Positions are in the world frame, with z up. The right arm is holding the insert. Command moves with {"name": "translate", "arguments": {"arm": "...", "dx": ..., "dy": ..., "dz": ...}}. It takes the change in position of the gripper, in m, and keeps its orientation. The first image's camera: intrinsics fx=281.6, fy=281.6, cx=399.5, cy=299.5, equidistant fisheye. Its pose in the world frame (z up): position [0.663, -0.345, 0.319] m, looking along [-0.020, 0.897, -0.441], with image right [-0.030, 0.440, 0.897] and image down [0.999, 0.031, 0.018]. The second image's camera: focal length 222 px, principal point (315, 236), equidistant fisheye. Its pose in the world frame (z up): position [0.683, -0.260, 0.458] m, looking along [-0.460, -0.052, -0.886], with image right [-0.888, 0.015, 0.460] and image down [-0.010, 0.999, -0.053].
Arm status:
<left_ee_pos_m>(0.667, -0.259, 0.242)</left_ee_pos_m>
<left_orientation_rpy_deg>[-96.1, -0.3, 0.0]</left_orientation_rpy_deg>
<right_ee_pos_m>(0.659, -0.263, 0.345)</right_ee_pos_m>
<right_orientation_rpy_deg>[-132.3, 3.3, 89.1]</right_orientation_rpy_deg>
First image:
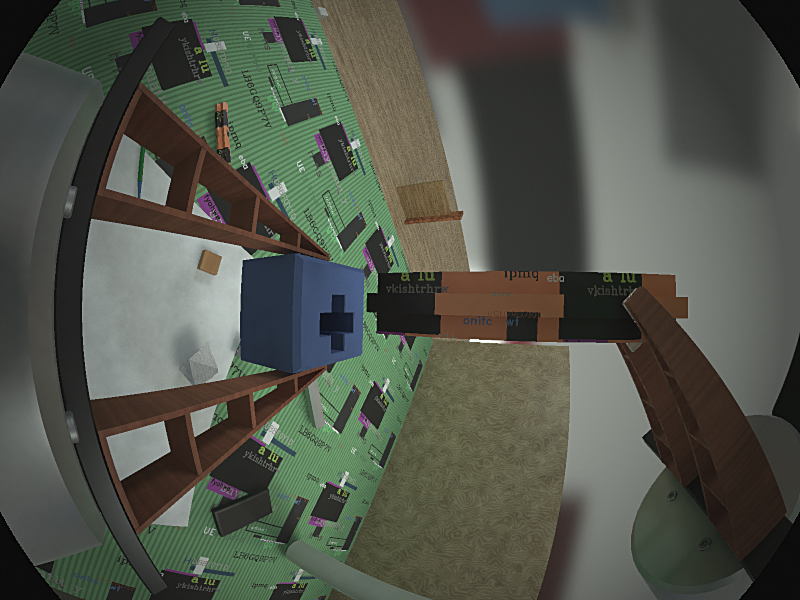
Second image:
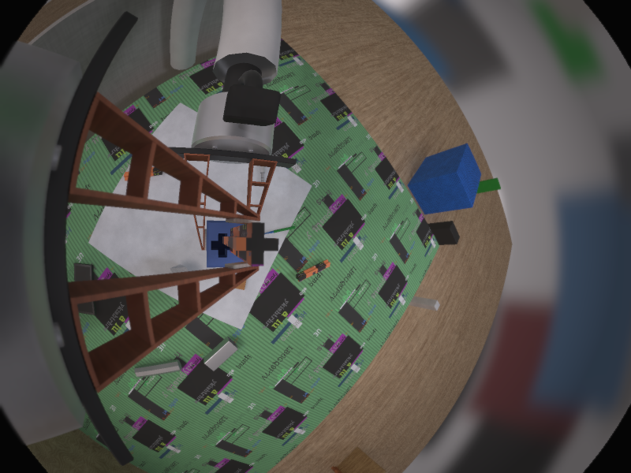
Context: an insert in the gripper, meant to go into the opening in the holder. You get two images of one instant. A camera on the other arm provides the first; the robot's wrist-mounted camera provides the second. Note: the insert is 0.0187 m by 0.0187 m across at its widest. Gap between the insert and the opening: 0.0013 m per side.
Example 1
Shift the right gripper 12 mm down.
{"name": "translate", "arguments": {"arm": "right", "dx": 0.000, "dy": 0.000, "dz": -0.012}}
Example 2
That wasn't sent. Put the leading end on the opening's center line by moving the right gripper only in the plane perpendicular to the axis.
{"name": "translate", "arguments": {"arm": "right", "dx": 0.008, "dy": 0.005, "dz": 0.000}}
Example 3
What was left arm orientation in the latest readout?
[-96.1, -0.3, 0.0]
